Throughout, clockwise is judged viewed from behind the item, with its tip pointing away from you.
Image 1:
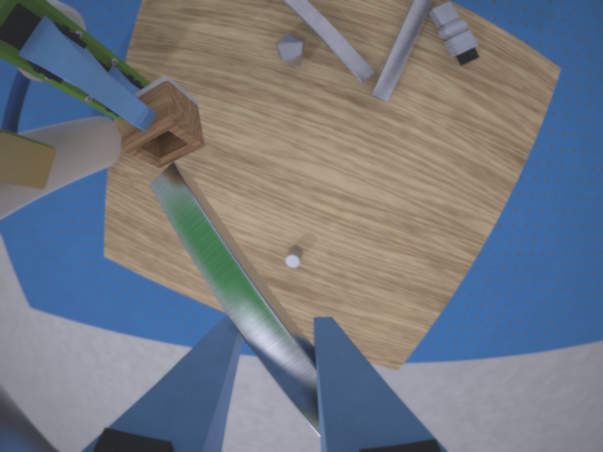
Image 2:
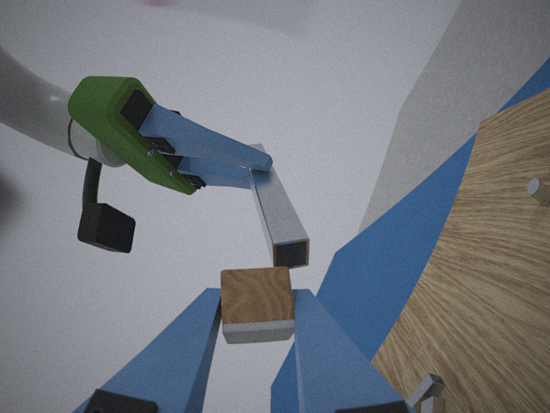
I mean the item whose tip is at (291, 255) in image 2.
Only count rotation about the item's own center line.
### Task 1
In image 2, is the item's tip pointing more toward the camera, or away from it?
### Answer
Toward

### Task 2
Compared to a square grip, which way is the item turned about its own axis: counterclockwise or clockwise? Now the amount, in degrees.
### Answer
Counterclockwise, 18°

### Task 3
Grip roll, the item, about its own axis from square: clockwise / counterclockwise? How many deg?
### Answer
Counterclockwise, 18°
